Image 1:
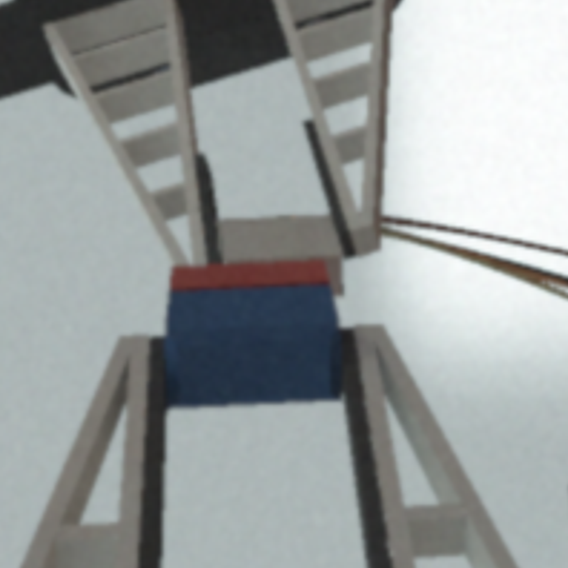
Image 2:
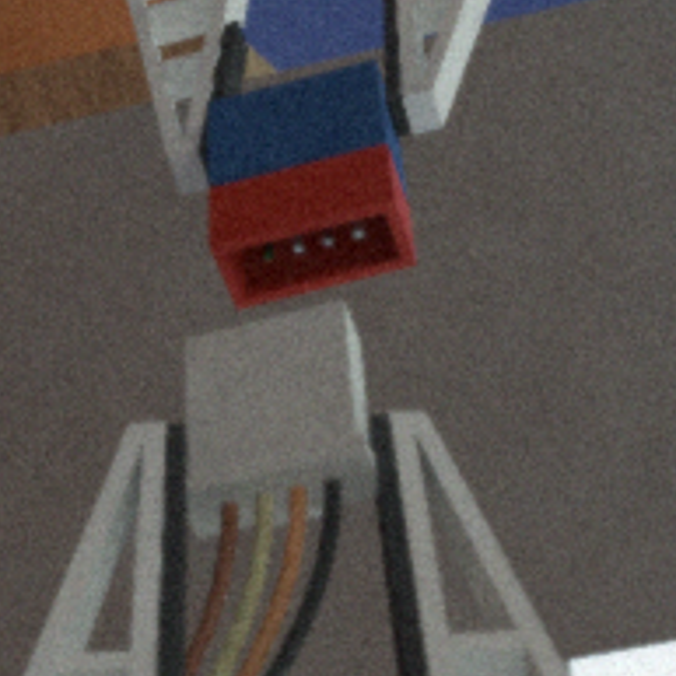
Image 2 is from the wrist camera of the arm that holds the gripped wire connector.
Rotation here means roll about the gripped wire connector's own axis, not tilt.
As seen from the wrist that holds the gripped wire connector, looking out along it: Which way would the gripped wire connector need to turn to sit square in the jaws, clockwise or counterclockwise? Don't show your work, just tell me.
Clockwise
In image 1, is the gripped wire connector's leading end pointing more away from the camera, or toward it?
Toward
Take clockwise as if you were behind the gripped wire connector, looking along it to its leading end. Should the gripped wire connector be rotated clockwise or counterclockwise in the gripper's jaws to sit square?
Clockwise
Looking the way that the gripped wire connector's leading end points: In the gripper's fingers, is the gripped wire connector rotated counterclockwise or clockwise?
Counterclockwise
